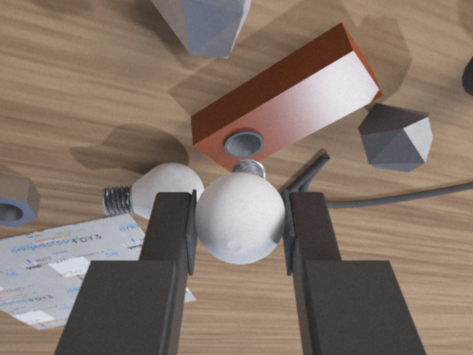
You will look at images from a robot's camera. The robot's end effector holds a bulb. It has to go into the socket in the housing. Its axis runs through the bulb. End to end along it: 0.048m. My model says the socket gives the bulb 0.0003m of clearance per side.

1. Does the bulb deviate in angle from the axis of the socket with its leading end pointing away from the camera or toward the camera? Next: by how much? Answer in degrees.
away, 27°
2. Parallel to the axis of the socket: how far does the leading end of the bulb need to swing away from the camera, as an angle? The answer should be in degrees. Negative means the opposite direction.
-27
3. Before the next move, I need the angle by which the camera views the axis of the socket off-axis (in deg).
51°
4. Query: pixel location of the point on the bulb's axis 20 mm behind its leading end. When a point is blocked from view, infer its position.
(243, 199)
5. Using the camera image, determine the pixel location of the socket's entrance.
(244, 145)
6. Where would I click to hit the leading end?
(248, 173)
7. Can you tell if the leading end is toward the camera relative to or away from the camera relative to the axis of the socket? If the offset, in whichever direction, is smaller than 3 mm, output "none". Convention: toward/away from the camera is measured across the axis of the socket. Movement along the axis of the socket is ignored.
none
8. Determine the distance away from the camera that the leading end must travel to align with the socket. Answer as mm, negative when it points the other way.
0.1
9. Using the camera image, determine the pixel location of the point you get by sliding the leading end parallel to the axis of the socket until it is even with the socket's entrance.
(244, 145)
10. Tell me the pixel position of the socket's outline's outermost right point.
(261, 142)
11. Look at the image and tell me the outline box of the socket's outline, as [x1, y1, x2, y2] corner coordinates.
[227, 134, 261, 156]
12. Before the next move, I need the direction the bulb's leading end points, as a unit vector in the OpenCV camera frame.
[0.11, -0.49, 0.86]
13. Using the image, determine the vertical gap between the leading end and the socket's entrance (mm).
14.8 mm
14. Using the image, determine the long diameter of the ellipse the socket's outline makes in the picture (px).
34 px
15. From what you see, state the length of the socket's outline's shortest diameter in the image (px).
22 px
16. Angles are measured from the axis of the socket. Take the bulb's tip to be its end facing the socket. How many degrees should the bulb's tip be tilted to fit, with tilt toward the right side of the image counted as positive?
-10°
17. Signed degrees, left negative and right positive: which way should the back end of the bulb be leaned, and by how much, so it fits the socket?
+10°
